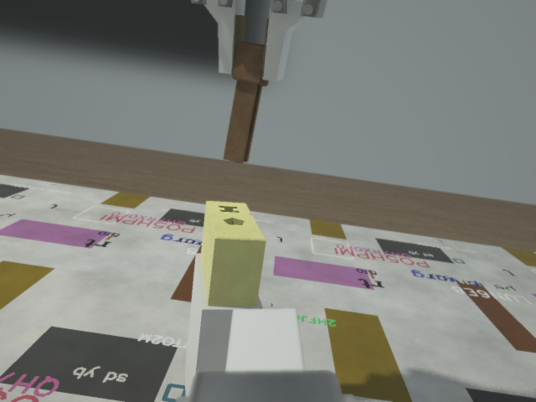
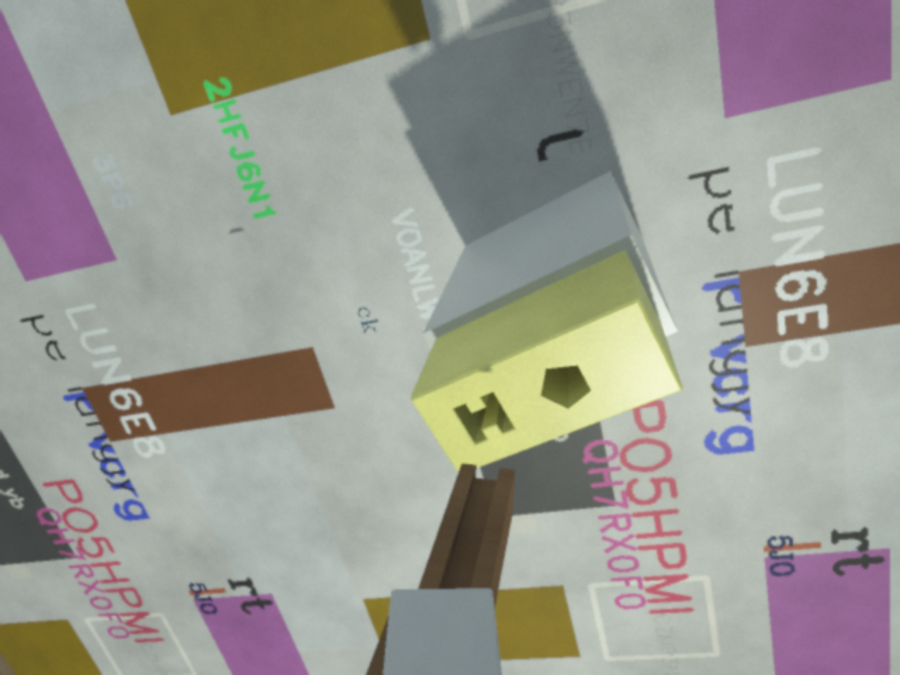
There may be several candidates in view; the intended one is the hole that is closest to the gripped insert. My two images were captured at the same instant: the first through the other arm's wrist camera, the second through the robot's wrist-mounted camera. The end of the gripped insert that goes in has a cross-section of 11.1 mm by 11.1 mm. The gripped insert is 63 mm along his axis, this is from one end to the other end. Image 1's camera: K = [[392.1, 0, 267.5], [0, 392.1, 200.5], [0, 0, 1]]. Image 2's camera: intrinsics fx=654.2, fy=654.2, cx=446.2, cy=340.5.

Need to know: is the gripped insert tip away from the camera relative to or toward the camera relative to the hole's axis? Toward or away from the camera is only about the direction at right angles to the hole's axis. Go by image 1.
Toward

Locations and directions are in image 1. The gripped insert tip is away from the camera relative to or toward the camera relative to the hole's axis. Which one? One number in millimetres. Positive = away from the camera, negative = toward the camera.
-5

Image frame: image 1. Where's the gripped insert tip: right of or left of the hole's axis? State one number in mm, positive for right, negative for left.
1

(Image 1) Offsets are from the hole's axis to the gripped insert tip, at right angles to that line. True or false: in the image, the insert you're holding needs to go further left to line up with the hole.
True

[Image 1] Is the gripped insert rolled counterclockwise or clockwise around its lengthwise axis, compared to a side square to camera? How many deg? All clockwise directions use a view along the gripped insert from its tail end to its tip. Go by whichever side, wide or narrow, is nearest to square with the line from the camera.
Clockwise, 19.9 degrees

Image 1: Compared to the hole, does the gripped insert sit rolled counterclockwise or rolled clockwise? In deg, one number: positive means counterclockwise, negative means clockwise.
-29.9

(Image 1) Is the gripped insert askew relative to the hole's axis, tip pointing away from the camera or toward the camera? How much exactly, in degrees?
Toward, 1.1 degrees

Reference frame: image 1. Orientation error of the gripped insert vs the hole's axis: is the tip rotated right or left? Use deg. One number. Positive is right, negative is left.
-3.8

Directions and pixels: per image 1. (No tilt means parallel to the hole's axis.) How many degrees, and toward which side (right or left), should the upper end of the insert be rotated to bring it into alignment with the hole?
3.8° to the left
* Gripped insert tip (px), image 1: (235, 160)
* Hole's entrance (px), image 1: (229, 208)
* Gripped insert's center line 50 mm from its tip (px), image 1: (252, 71)
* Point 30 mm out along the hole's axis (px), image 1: (234, 160)
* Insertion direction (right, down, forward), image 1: [-0.13, 0.95, 0.27]
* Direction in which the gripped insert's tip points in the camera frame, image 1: [-0.20, 0.95, 0.24]
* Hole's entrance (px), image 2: (483, 419)
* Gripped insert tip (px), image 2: (487, 488)
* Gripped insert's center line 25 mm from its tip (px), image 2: (466, 569)
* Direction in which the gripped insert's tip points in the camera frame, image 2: [0.21, -0.36, 0.91]
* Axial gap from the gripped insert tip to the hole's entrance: 31 mm
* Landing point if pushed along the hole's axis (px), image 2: (500, 412)
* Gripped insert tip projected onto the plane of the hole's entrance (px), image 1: (229, 211)
